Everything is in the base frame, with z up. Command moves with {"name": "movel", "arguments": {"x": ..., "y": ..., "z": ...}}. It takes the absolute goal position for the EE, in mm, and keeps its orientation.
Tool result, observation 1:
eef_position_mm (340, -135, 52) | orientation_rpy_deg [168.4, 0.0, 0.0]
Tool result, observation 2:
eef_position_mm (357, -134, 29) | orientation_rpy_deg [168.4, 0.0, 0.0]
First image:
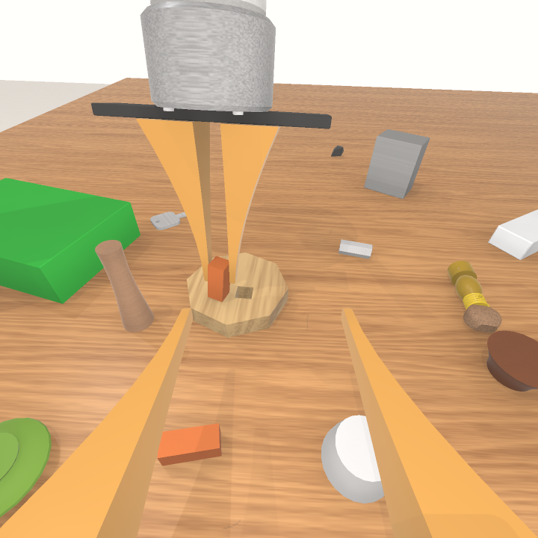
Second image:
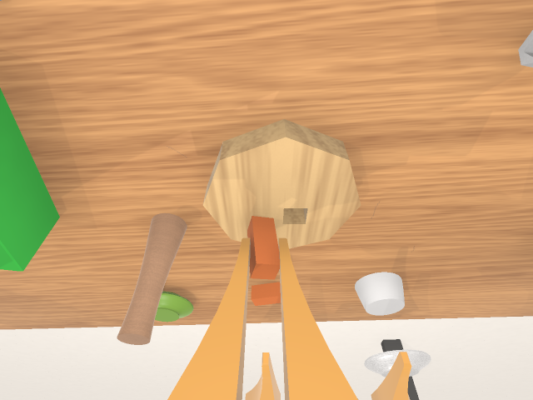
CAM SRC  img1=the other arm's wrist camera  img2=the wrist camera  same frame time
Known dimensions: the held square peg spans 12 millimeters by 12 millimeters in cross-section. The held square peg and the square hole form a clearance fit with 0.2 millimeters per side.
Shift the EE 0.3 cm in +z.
{"name": "movel", "arguments": {"x": 357, "y": -134, "z": 32}}
